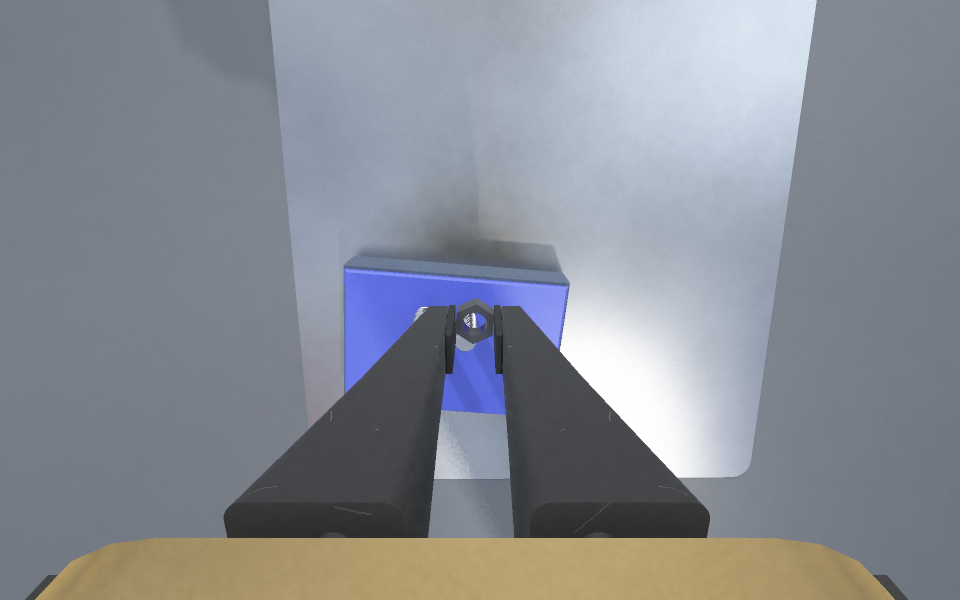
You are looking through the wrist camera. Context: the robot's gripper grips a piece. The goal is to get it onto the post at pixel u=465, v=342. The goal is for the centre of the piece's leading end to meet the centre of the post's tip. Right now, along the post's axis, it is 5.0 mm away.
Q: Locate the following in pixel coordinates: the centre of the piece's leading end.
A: (474, 317)
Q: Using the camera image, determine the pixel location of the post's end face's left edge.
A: (455, 341)
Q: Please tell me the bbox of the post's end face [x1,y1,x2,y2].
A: [455, 332, 475, 351]
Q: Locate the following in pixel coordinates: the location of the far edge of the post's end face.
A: (465, 351)
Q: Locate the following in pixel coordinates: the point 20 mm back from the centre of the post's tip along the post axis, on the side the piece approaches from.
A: (463, 366)
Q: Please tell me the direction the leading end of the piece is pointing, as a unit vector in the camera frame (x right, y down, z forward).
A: [0.00, -0.34, 0.94]
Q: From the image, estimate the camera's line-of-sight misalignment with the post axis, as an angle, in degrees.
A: 24.3
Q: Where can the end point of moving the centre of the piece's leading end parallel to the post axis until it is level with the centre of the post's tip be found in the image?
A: (474, 312)
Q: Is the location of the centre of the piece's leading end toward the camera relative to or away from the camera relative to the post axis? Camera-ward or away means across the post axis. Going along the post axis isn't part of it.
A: Toward
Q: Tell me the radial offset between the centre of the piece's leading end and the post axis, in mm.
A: 12.4
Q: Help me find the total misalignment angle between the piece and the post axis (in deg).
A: 0.0
